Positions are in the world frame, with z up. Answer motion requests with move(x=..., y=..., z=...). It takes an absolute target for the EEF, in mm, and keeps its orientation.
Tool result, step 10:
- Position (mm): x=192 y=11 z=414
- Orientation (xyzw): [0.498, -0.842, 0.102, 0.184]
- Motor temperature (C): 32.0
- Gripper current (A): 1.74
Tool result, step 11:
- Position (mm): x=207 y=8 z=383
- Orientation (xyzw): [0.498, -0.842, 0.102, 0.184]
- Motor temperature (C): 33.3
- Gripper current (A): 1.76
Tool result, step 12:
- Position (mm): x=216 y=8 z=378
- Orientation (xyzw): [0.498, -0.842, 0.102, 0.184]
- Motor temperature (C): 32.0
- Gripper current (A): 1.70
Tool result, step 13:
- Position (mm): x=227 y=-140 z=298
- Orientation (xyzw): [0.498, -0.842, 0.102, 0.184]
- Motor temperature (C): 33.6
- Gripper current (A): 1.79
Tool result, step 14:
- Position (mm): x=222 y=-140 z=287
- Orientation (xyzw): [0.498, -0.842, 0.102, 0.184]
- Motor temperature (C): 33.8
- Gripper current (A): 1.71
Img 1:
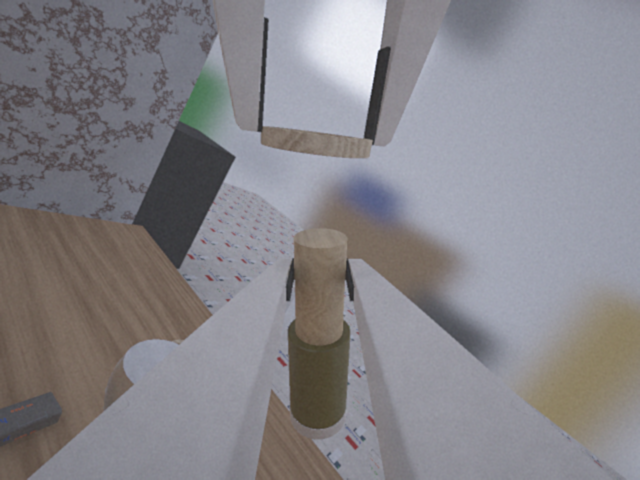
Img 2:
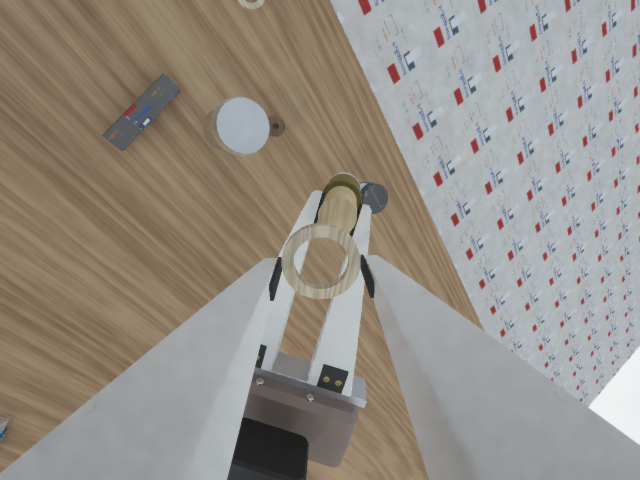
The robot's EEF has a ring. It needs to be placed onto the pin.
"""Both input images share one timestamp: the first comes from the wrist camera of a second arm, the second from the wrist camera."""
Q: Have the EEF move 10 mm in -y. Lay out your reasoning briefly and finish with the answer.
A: Now at x=222 y=-140 z=287
Move by x=0 y=-10 z=0
x: 222 + 0 = 222
y: -140 - 10 = -150
z: 287 + 0 = 287
=> move(x=222, y=-150, z=287)

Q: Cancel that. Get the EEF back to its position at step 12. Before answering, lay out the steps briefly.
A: Now at x=222 y=-140 z=287
Move by x=-6 y=148 z=91
x: 222 - 6 = 216
y: -140 + 148 = 8
z: 287 + 91 = 378
=> move(x=216, y=8, z=378)

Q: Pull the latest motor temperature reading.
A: 33.8 C
